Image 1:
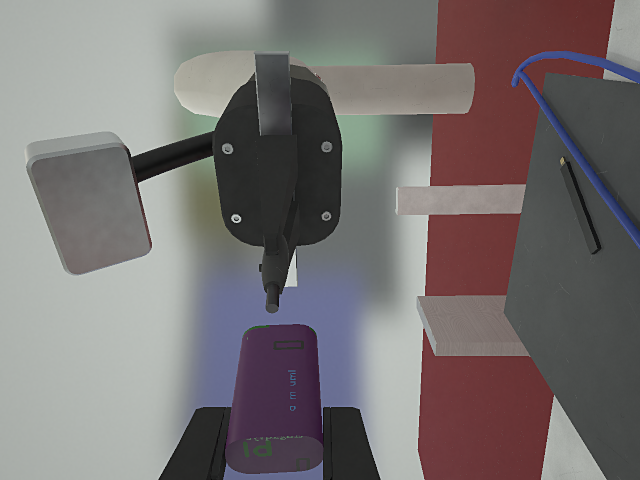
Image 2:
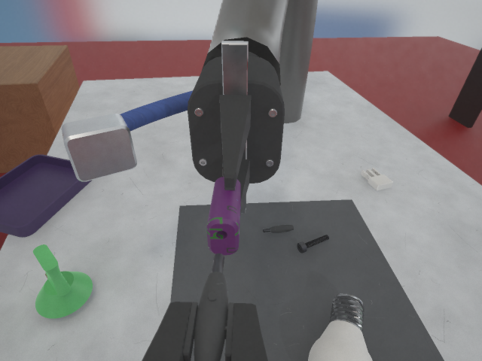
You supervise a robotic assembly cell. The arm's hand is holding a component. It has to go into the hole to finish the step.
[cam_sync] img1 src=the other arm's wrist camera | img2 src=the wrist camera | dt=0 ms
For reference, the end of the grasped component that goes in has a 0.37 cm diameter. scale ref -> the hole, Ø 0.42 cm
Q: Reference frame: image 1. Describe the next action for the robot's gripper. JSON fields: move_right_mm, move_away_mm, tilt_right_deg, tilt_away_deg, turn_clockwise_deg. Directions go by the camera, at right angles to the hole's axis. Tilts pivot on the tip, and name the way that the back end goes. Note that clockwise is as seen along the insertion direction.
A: {"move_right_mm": 0.0, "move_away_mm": 0.0, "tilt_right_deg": 0, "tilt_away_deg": 0, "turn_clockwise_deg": 0}
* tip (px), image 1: (272, 308)
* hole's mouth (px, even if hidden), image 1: (269, 338)
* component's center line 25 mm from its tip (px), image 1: (275, 256)
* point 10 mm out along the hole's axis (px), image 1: (271, 310)
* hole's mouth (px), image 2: (221, 234)
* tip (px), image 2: (219, 257)
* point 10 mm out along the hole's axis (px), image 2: (219, 255)
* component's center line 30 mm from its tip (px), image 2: (208, 344)
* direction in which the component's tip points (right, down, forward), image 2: [0.02, -0.52, 0.85]
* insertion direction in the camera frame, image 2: [0.02, -0.52, 0.85]
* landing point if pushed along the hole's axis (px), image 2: (221, 234)
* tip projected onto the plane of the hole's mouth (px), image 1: (269, 338)
